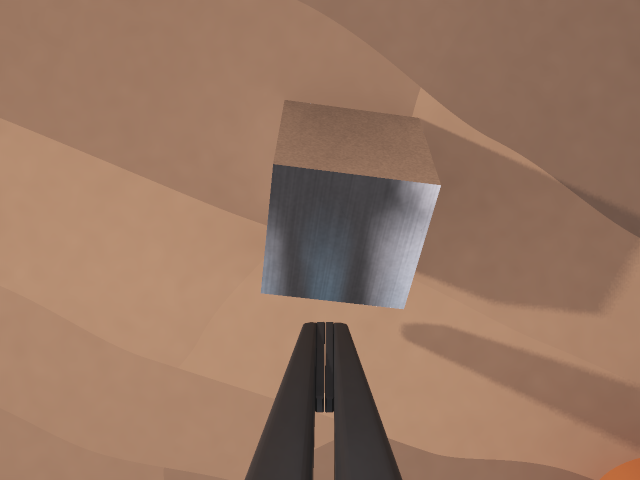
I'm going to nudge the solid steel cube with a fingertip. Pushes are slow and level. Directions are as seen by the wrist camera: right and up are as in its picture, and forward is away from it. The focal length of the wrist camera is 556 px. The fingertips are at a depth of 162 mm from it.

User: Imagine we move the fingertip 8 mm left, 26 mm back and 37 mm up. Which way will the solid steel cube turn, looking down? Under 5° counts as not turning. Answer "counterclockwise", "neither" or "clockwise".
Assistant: clockwise

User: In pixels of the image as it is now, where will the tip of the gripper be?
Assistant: (292, 194)

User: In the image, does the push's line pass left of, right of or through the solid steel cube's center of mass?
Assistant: Left of it

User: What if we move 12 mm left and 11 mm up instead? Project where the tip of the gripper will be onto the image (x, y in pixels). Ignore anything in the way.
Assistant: (283, 291)

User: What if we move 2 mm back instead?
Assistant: (325, 329)

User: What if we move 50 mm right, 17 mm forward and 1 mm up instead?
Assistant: (480, 316)
